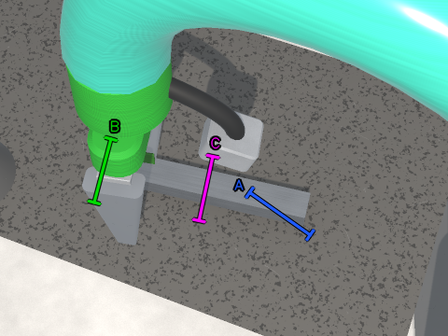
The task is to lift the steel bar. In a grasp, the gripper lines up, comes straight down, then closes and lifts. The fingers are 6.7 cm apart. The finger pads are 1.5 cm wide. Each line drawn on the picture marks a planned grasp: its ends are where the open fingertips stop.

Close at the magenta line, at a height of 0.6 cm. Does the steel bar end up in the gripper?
Yes
